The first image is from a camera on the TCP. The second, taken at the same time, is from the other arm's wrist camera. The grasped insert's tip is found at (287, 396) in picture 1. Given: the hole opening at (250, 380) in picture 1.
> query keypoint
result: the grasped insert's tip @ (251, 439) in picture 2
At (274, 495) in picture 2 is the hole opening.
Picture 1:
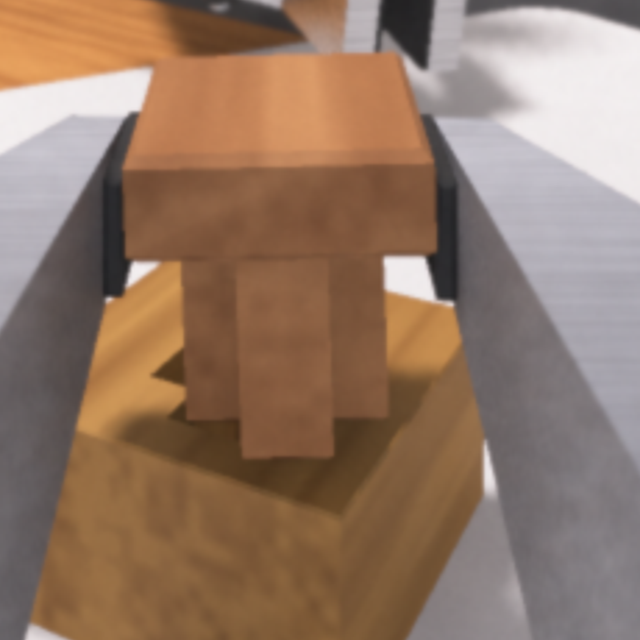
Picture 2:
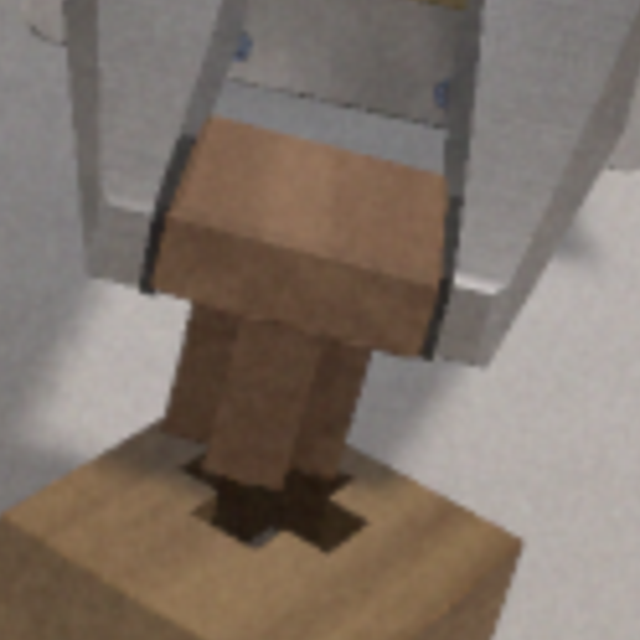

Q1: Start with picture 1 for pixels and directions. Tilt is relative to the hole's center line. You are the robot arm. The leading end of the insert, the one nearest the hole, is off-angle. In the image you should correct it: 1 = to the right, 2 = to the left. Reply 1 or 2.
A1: 2

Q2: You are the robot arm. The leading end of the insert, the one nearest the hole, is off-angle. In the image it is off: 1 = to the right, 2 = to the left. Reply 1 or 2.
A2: 1
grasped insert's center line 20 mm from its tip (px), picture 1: (281, 206)
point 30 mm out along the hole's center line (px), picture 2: (331, 258)

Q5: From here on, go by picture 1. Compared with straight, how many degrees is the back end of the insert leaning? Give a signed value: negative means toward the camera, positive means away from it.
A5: -3°

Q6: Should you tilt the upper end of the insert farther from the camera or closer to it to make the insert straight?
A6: farther

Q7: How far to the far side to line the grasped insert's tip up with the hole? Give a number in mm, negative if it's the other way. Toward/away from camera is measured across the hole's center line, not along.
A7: 6.8

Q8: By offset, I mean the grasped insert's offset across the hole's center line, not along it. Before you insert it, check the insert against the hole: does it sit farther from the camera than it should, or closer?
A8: Closer

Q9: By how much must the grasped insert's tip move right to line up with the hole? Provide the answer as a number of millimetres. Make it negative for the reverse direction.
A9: -3.9

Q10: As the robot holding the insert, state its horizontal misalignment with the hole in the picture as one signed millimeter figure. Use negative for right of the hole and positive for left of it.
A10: -3.9 mm
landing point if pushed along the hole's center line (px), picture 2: (247, 454)
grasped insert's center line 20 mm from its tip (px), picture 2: (293, 283)

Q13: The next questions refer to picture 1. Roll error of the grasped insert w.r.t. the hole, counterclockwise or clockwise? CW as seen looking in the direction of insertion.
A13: counterclockwise
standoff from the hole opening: 2.1 mm
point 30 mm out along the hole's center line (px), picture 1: (251, 103)
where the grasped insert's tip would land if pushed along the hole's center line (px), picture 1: (287, 417)
